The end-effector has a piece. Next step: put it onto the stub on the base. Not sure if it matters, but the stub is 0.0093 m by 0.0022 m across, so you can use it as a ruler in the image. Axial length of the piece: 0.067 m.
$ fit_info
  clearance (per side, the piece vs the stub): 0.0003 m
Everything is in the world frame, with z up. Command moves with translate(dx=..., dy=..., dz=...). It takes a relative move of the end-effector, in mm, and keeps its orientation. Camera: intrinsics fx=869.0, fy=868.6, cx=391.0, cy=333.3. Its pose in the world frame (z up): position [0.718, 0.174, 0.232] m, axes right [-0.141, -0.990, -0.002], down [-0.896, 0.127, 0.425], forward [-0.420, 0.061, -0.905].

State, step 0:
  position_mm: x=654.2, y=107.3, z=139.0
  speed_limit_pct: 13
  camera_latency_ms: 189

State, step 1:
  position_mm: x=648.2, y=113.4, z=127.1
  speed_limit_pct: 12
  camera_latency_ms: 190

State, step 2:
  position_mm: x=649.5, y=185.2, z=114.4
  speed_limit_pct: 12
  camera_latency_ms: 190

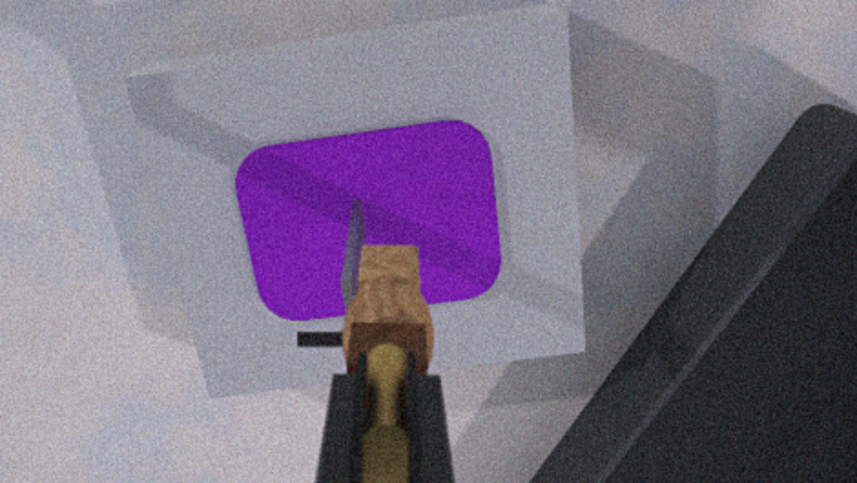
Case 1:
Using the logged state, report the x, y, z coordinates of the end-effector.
x=649.5, y=185.2, z=114.4
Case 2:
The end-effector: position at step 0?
x=654.2, y=107.3, z=139.0
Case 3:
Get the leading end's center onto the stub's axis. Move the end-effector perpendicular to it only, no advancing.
translate(dx=-3.3, dy=9.1, dz=0.0)
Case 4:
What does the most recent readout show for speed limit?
12%
